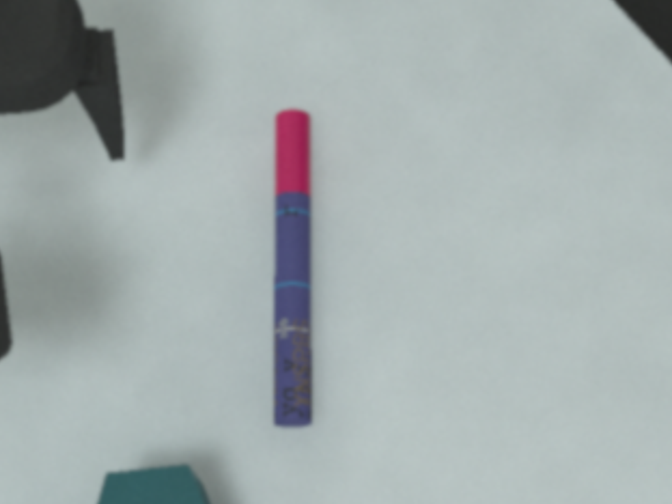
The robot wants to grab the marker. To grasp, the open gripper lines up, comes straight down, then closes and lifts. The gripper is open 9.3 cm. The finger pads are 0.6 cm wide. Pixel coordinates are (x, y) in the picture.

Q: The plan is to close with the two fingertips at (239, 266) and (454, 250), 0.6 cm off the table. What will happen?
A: It's held firmly, and lifts cleanly.
